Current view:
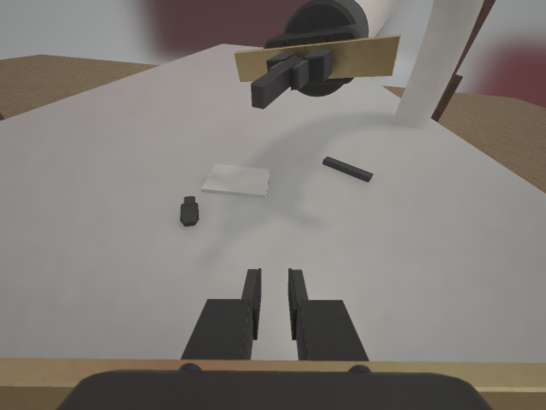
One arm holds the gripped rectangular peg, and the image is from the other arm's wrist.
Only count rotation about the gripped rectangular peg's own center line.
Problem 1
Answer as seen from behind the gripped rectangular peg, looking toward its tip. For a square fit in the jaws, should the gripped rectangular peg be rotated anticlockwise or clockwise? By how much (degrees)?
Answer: clockwise, 10°
